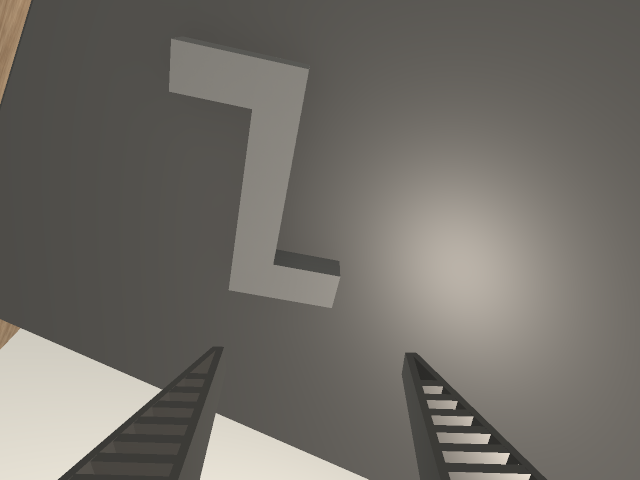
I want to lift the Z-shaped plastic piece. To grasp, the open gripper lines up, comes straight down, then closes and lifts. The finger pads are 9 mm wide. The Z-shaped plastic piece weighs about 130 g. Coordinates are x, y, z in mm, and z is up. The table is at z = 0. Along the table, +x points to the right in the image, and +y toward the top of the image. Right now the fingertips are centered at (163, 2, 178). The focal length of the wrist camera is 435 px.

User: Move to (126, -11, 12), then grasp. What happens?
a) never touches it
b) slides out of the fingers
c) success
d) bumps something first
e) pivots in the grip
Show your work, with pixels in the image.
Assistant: Open fingertips: (223, 188) and (304, 191)
Their height above the table: 12 mm
Way in: clear.
The fingers overlap it by 9 mm from their tips.
Width at the pads: 28 mm
Once gripped, the pads press on it about 10° from head-on.
Weight: about 130 g
Center of mass: (265, 187), 1 mm horizontally from the middle of where it's gripped
The pads can hold that.
Answer: c
